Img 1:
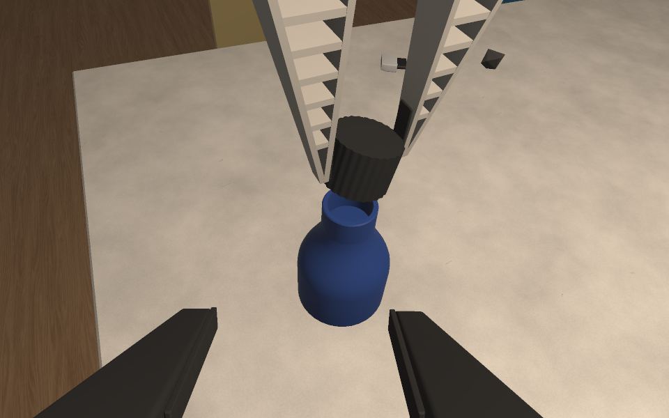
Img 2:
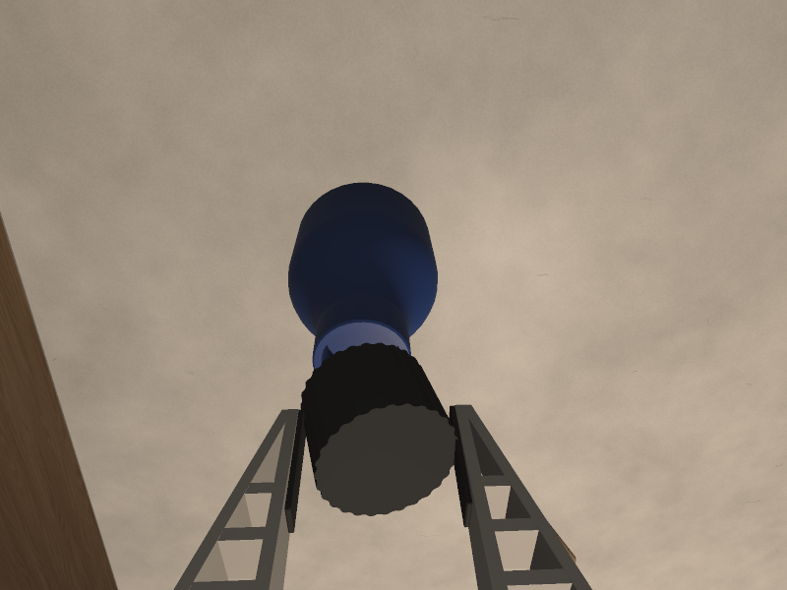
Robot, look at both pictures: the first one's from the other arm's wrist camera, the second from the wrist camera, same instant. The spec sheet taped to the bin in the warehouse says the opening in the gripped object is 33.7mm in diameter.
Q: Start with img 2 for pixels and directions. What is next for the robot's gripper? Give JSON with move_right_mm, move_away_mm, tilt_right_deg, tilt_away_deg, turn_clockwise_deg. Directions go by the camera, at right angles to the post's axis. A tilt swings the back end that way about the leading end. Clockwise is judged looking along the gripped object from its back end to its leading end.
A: {"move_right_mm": -1.0, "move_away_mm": 1.2, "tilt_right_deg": -13, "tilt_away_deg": 1, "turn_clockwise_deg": 0}
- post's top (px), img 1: x=350, y=204
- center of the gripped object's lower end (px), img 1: x=353, y=178
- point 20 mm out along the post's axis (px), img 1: x=353, y=178
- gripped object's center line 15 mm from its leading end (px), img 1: x=361, y=155
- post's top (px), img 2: x=362, y=362
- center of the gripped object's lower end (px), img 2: x=364, y=396
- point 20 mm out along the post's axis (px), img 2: x=361, y=404
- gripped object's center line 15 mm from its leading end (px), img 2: x=377, y=431
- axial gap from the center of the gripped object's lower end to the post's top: 1.80 cm
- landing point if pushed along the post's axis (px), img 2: x=365, y=359
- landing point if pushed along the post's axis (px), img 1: x=351, y=202
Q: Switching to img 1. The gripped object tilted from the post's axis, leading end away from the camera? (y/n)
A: no
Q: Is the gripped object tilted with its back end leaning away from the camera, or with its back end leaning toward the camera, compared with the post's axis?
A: away
